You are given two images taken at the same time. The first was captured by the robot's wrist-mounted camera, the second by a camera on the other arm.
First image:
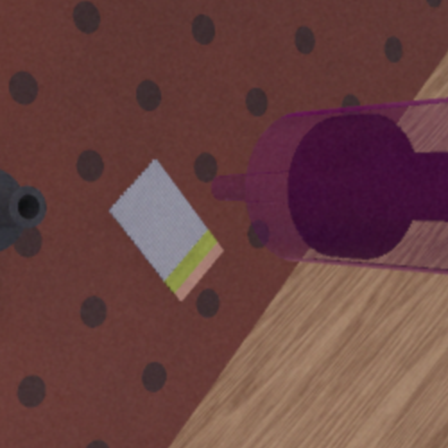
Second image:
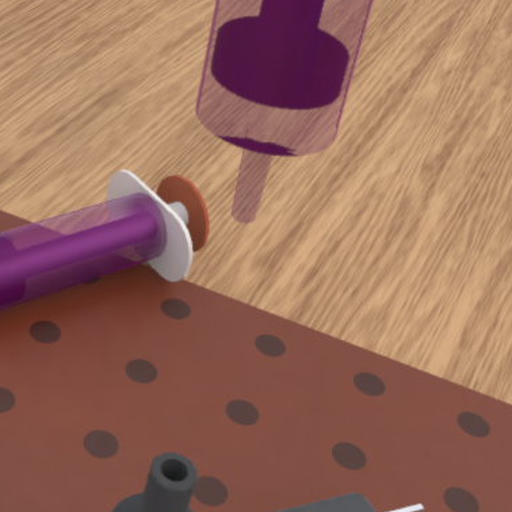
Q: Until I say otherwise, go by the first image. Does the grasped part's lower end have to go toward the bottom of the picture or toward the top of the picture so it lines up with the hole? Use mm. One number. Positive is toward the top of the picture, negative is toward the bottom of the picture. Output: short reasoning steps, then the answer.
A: Tip at (220, 187), hole at (28, 206)
Gap along the axis ≈ 68.9 mm
Pushed straight in, it lands at (32, 203)
Its miss has a component of 2.8 px toward the top of the picture
Scale that way ≈ 4.22 px/mm
Offset = 2.8 / 4.22 = 0.7 mm
Answer: -0.7
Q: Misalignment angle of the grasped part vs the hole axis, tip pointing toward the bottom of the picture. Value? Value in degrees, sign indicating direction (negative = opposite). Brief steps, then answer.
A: Tip at (220, 187)
30 mm back along its center line: (352, 187)
If it were straight, that would be at (351, 176)
The difference has a component of 10.5 px toward the bottom of the picture
At about 6.76 px/mm, that's 10.5 / 6.76 = 1.6 mm
Its rear end leans asin(1.6 / 30) = 3° that way, so its tip points toward the top of the picture
Answer: -3
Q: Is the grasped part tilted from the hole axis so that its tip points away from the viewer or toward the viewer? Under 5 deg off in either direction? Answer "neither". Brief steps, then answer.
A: If it were straight, the grasped part would be seen about 40° from end-on
It's seen about 40° from end-on
Its rear end leans 40 - 40 = 0°
Answer: neither
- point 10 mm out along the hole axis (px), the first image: (49, 205)
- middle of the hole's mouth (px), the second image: (174, 470)
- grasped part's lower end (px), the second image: (243, 216)
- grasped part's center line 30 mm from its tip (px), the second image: (278, 63)
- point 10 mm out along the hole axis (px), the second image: (183, 438)
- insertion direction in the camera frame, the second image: [-0.14, 0.82, 0.56]
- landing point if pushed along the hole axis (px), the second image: (171, 473)
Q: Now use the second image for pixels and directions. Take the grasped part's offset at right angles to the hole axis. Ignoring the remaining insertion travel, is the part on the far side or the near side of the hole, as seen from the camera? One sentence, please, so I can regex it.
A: It is on the near side.
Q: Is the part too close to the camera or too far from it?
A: Too close
